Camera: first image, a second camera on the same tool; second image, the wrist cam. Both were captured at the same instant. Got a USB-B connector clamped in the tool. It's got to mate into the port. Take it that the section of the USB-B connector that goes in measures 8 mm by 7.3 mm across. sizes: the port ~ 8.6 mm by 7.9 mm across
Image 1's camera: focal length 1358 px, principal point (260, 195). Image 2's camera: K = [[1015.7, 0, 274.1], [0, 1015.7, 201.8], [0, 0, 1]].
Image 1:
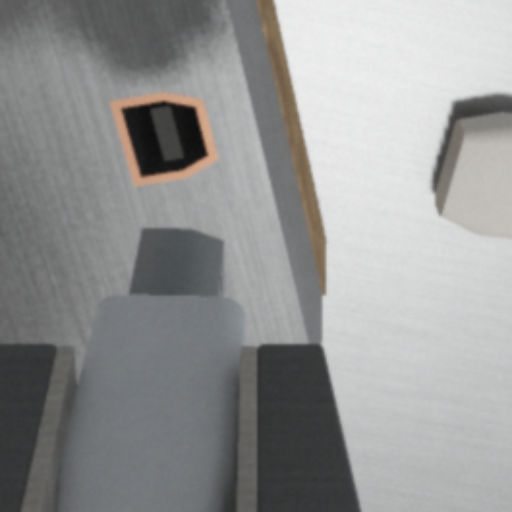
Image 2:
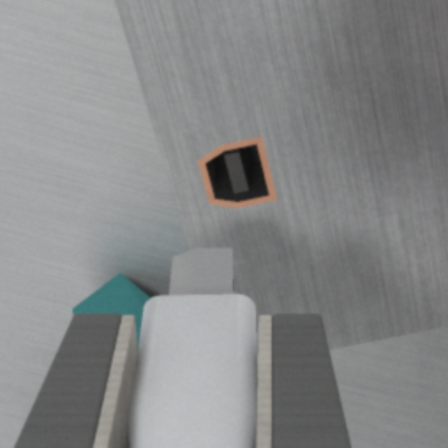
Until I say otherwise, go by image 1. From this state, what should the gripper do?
Twist the USB-B connector 12 deg counterclockwise, as seen from its tail end. Shift the USB-B connector 4.3 mm left and 1.4 mm farther from the camera. Then slide it straight in.
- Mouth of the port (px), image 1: (166, 137)
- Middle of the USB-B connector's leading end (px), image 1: (184, 264)
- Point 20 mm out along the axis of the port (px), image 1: (143, 235)
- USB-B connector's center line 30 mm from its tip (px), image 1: (149, 496)
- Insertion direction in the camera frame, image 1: [0.05, -0.50, 0.86]
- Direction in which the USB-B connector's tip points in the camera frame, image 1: [0.03, -0.51, 0.86]
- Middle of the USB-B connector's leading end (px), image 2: (203, 275)
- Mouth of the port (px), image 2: (236, 175)
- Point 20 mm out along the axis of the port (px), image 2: (239, 247)
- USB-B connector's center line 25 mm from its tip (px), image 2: (197, 406)
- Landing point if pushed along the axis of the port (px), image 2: (205, 179)
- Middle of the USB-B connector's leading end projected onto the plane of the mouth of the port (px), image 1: (207, 134)
